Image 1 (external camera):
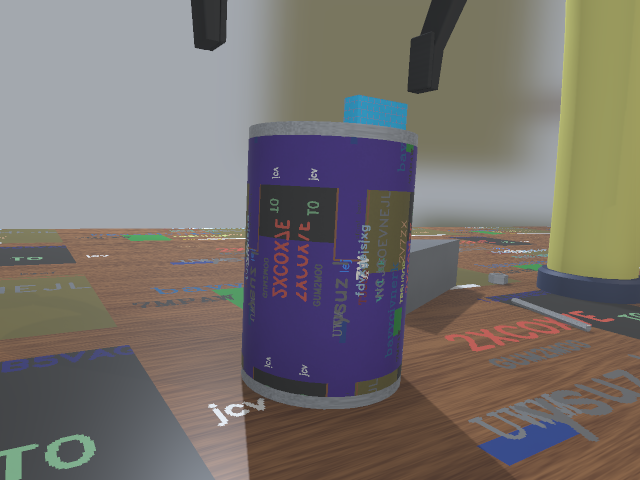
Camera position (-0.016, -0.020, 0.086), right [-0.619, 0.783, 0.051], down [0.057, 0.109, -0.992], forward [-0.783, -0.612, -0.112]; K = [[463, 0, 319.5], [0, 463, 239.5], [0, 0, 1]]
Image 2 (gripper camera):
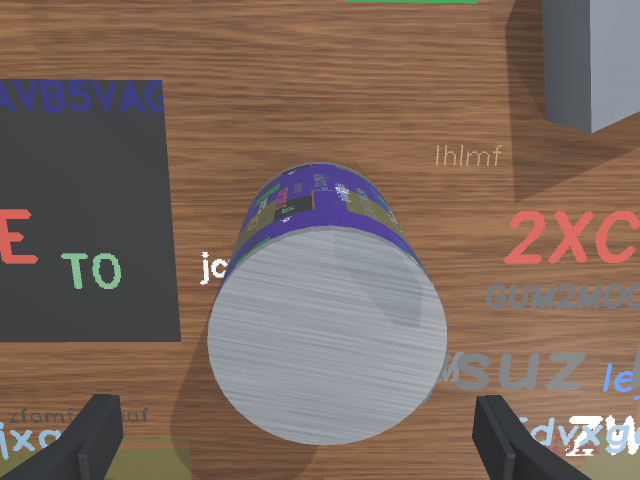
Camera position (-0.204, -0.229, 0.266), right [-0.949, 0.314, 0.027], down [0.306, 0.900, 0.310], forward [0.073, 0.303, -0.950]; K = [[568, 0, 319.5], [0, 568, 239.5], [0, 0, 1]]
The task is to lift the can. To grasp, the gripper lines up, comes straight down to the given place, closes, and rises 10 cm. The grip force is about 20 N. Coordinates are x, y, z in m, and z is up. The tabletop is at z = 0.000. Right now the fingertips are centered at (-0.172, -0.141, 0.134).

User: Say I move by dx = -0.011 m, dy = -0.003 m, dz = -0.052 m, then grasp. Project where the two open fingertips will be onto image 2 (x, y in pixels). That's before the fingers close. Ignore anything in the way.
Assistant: (191, 311) and (459, 313)

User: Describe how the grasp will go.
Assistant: It's held firmly, and lifts cleanly.

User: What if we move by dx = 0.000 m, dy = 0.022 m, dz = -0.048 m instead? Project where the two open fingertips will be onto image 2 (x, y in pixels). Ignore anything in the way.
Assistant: (187, 385) and (450, 386)
